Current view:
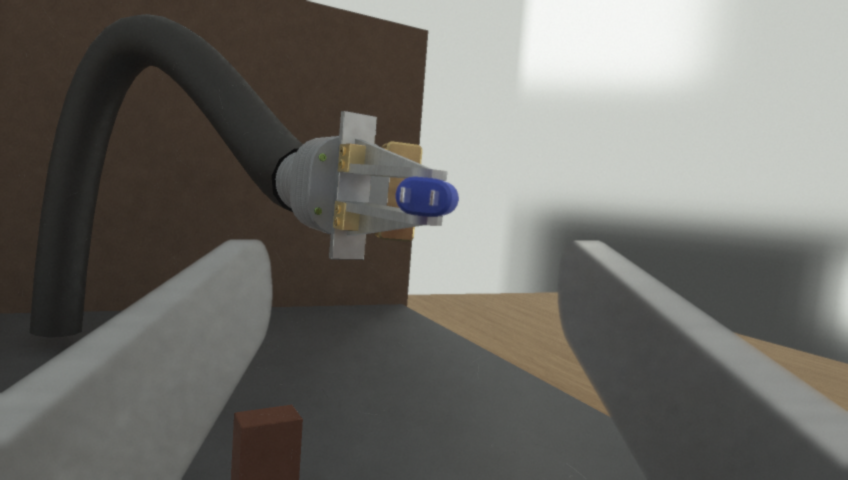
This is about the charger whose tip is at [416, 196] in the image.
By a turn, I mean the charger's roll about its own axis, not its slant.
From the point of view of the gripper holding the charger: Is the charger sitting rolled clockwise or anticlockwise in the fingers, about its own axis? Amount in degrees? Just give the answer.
0.0 degrees

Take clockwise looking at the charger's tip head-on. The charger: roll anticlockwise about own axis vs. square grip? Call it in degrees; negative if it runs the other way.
0.0

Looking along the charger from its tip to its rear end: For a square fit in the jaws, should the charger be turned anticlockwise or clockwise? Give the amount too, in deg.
0.0 degrees
